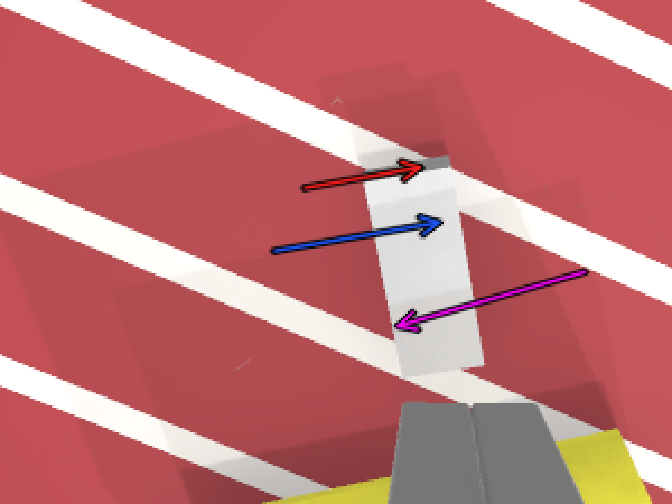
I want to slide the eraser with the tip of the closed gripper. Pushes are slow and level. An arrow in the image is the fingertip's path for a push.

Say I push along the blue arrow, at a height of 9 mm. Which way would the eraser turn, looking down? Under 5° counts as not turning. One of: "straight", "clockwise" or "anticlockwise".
clockwise
